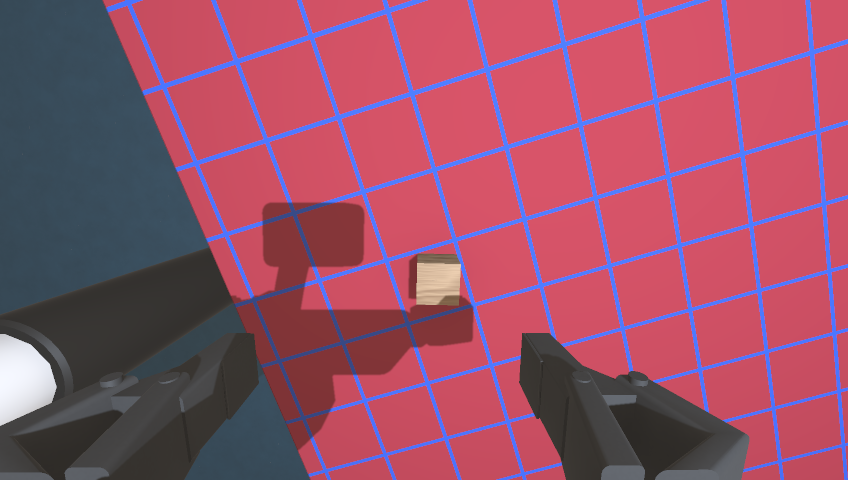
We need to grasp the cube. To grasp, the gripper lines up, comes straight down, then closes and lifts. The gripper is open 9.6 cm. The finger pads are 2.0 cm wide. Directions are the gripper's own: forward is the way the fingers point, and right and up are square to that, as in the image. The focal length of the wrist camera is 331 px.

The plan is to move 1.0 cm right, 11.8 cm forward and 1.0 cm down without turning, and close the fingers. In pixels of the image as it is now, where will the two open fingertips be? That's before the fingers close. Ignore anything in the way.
(352, 283) and (485, 283)

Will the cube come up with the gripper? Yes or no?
Yes

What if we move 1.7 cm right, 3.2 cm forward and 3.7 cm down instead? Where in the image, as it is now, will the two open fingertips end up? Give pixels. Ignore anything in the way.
(332, 393) and (531, 392)

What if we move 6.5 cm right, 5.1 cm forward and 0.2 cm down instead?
(432, 308) and (616, 308)
